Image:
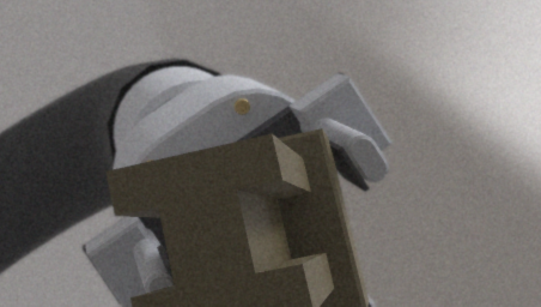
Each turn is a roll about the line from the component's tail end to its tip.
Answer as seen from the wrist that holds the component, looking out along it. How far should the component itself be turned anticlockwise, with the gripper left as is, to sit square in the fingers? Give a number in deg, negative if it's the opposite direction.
-22
